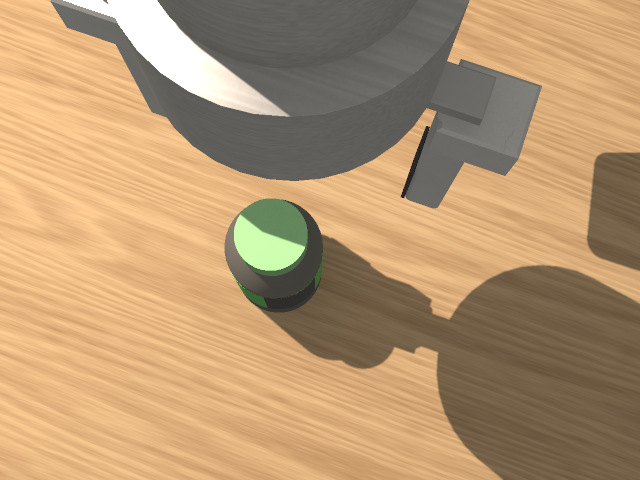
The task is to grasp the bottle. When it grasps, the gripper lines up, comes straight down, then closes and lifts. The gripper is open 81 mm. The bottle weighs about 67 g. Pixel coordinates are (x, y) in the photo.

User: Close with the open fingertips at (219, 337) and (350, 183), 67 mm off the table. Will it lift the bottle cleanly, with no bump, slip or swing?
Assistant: Yes.
